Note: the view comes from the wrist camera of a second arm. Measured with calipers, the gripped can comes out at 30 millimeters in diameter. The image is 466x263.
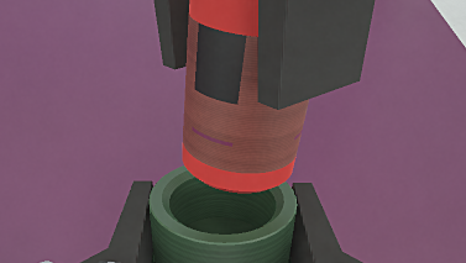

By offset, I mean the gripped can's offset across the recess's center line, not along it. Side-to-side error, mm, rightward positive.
3.6 mm

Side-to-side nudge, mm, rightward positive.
-3.6 mm

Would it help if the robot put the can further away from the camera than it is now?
Yes

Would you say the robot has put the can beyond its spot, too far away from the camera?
No

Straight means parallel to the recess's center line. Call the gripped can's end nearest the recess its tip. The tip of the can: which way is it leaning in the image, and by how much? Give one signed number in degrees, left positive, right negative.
4°

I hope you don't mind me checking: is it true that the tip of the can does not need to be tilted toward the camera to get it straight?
No

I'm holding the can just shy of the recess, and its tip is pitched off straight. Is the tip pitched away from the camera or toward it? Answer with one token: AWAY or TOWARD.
AWAY

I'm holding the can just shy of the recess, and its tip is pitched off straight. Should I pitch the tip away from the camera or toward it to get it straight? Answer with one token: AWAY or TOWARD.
TOWARD
